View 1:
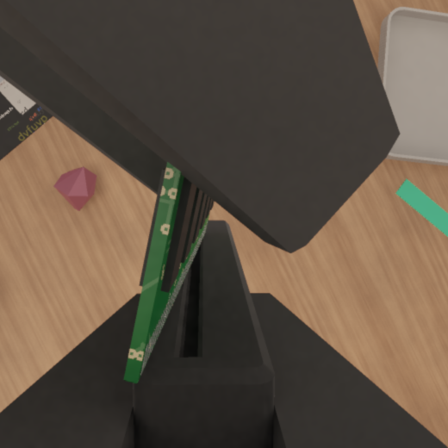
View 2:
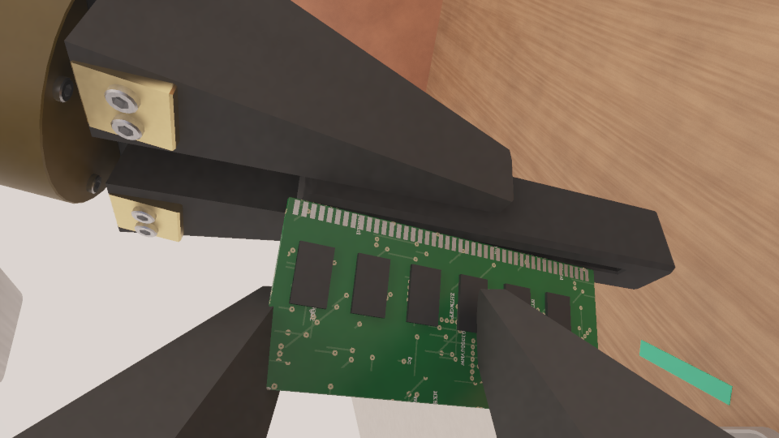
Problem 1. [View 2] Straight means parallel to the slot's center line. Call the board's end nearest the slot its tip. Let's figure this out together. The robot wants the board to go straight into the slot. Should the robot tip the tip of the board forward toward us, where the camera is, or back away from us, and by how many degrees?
Back away from us, 10 degrees.

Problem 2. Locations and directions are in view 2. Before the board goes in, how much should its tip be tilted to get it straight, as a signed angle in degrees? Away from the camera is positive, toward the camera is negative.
+10°

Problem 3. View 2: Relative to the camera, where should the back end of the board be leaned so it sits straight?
Toward the camera

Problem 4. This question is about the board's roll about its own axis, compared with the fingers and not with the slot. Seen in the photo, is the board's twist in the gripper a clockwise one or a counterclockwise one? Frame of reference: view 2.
It's a clockwise twist.

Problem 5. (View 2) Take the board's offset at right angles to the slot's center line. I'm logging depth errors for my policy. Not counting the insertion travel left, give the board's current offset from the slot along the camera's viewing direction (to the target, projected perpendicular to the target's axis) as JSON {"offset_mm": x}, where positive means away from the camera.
{"offset_mm": -6.6}

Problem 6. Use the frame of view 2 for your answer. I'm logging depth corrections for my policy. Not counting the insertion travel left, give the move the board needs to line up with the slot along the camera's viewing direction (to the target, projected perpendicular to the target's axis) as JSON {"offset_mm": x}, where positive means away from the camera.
{"offset_mm": 6.6}

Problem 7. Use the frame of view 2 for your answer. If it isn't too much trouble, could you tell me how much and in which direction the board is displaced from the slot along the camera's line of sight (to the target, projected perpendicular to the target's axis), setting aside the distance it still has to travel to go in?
6.6 mm toward the camera

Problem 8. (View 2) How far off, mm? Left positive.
6.5 mm

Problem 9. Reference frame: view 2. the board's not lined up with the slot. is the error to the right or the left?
to the left

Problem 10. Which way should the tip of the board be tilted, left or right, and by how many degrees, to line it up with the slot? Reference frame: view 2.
Left, 7 degrees

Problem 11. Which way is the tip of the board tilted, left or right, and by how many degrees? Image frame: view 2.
Right, 7 degrees

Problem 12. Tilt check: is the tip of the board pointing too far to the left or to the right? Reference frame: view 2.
right

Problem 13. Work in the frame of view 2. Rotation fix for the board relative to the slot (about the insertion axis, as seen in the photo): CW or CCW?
CCW

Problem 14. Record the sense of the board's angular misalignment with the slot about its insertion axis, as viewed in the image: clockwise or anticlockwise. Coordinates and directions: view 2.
clockwise

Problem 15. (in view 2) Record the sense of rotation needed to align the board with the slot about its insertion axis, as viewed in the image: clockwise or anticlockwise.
anticlockwise
